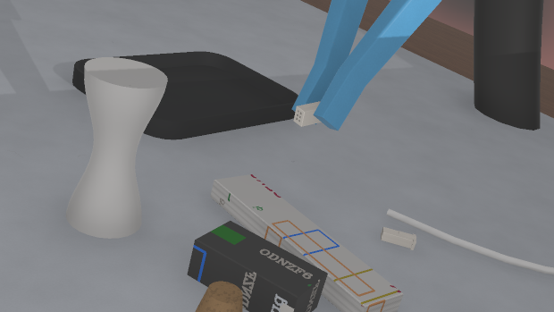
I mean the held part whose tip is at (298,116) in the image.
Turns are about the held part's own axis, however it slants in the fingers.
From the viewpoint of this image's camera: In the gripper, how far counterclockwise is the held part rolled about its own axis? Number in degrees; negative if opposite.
-17

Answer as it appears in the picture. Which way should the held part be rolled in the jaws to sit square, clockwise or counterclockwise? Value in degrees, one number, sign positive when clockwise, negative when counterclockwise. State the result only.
-17
